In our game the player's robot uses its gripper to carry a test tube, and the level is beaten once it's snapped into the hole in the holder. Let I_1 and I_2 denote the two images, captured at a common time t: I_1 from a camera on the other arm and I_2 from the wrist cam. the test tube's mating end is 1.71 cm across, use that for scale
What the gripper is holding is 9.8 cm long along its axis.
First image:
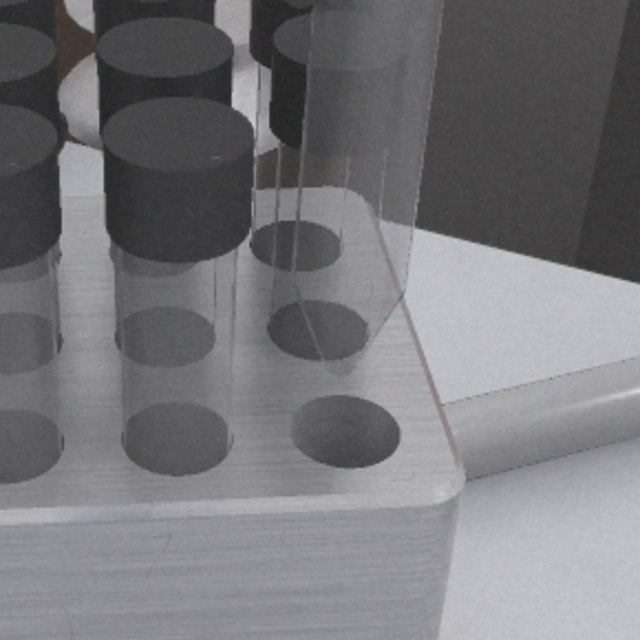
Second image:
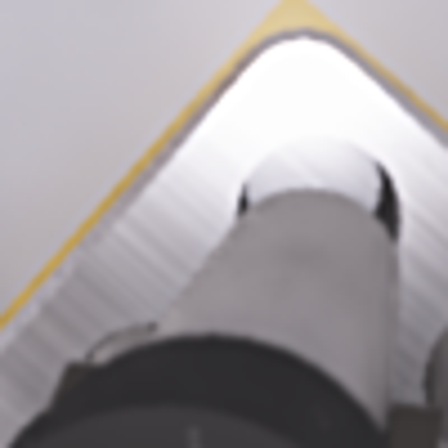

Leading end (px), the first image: (339, 368)
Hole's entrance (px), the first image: (344, 430)
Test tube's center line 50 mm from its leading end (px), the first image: (372, 60)
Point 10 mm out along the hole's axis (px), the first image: (349, 381)
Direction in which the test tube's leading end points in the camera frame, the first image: [-0.01, 0.86, 0.52]
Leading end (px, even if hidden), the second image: (318, 252)
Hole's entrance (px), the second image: (319, 217)
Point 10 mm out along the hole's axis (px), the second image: (320, 228)
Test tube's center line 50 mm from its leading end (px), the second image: (272, 373)
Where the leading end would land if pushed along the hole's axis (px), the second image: (316, 239)
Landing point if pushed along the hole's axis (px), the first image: (334, 423)
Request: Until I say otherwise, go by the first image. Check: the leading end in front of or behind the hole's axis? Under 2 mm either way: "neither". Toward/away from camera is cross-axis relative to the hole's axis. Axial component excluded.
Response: neither
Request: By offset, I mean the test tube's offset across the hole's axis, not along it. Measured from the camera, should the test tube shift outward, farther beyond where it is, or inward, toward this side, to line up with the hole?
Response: Inward
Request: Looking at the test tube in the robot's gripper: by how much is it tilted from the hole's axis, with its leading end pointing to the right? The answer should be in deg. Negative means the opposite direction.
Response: -0.6
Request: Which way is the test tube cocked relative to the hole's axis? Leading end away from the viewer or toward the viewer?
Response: Toward
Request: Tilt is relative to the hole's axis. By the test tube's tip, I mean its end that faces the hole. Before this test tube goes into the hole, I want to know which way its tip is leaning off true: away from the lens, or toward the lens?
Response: Toward the lens
